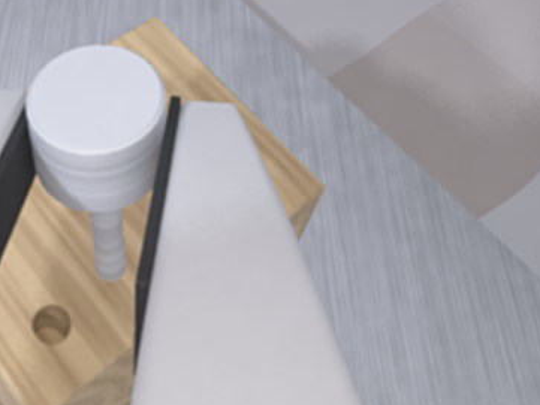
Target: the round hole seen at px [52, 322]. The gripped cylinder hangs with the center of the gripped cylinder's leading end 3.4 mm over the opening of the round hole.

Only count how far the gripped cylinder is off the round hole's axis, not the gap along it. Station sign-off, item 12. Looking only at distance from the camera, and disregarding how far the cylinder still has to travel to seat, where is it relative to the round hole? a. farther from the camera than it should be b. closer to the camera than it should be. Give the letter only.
a
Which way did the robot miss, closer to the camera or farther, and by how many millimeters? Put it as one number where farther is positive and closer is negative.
+7.6 mm
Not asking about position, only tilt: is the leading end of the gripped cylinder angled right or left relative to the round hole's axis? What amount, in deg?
11° right
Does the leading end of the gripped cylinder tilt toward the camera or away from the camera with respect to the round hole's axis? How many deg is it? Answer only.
2° toward
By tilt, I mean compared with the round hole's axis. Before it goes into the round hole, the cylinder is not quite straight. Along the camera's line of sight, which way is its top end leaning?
Away from the camera
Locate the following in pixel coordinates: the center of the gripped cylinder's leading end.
(111, 267)
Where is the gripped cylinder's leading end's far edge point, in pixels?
(114, 253)
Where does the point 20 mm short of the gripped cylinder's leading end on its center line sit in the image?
(103, 176)
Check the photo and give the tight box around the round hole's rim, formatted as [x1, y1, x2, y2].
[33, 303, 71, 342]
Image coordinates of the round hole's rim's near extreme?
(47, 342)
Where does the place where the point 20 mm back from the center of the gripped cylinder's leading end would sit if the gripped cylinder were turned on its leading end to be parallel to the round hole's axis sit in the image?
(132, 187)
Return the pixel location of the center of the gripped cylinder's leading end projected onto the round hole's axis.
(54, 311)
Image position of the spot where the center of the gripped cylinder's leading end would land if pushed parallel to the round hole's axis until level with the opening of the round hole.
(107, 279)
